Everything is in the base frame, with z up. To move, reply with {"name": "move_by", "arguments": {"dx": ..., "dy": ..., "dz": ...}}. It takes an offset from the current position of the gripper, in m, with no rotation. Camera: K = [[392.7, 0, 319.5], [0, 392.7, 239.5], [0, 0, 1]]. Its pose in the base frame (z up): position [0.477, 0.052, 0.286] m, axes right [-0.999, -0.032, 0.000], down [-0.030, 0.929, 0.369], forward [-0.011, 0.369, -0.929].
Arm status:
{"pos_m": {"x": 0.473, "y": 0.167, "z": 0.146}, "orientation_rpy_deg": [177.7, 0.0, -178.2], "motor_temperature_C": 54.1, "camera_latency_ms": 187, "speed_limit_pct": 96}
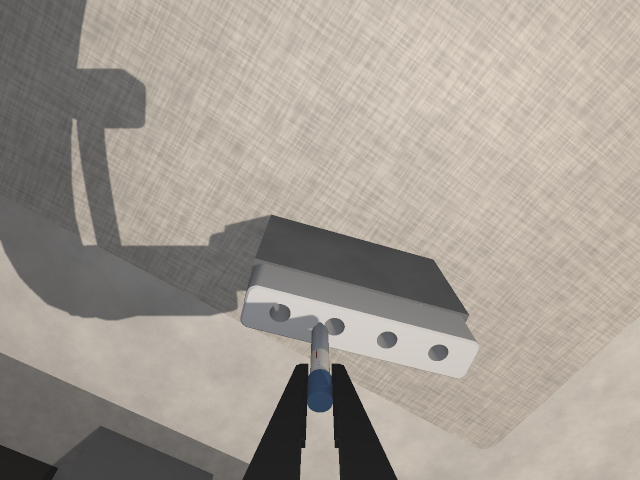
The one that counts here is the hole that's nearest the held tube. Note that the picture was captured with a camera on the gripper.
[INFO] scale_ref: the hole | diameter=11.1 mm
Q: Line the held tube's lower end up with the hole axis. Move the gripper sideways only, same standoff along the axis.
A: {"name": "move_by", "arguments": {"dx": -0.008, "dy": 0.004, "dz": 0.000}}
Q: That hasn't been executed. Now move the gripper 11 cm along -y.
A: {"name": "move_by", "arguments": {"dx": 0.000, "dy": -0.110, "dz": 0.000}}
